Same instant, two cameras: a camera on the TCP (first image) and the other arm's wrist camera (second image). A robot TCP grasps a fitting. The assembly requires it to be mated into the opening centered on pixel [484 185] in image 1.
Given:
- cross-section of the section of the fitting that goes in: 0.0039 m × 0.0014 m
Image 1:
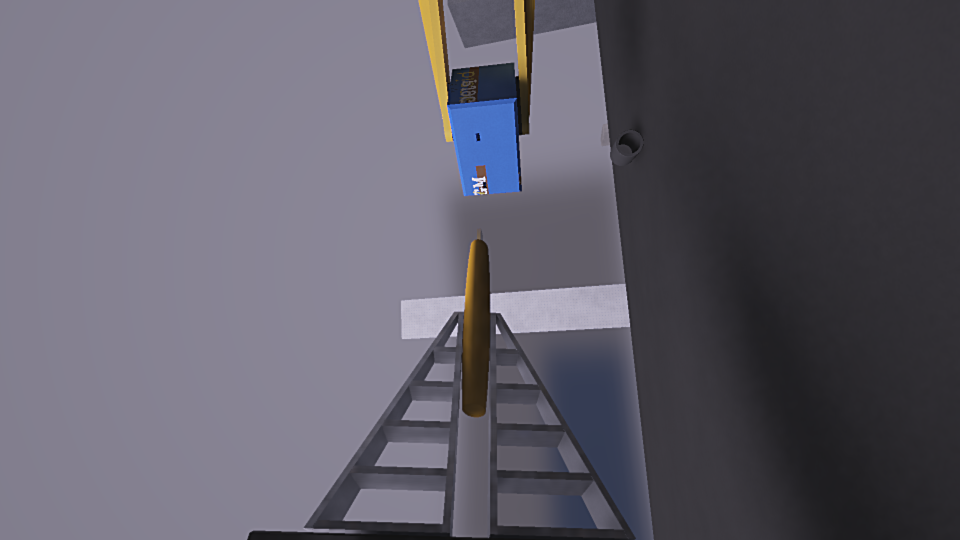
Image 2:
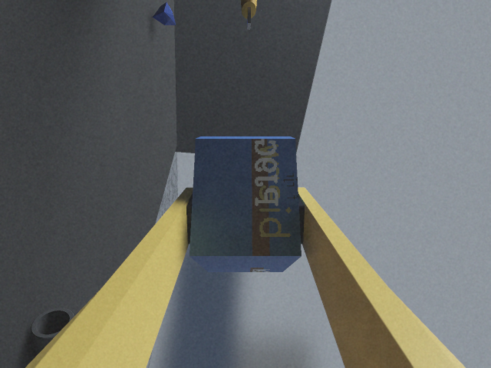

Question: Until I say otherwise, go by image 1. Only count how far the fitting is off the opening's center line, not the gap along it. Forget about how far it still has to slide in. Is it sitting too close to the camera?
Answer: Yes

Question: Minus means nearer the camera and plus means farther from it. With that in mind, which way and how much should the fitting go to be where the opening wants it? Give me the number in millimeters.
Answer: +26 mm

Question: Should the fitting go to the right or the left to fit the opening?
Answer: It should go to the right.

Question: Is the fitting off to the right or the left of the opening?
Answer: It's off to the left.
